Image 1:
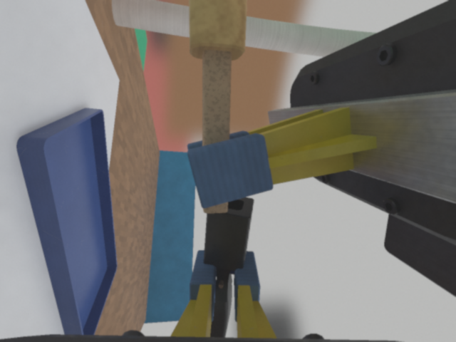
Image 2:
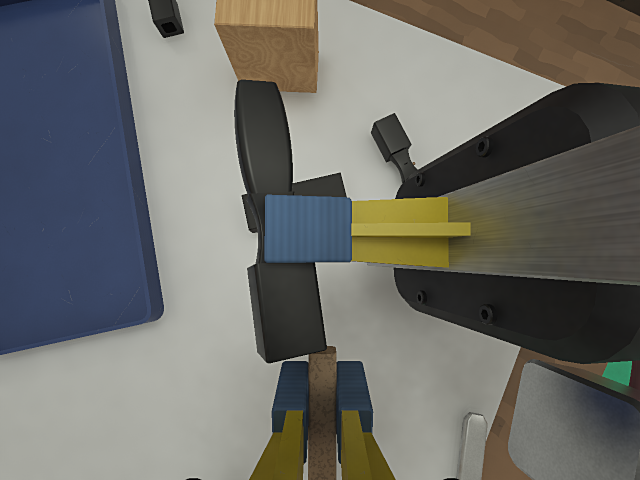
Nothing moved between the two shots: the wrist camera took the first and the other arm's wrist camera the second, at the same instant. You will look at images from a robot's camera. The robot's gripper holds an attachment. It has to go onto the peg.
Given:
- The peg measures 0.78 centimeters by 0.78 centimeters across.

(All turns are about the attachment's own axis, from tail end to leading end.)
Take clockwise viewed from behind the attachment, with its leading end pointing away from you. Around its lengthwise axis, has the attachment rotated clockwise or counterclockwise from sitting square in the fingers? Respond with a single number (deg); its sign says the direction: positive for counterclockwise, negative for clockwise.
10
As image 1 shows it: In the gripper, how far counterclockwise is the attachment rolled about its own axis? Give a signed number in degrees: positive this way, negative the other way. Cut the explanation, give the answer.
-10
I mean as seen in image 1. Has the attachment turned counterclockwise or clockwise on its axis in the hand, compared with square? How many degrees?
clockwise, 10°
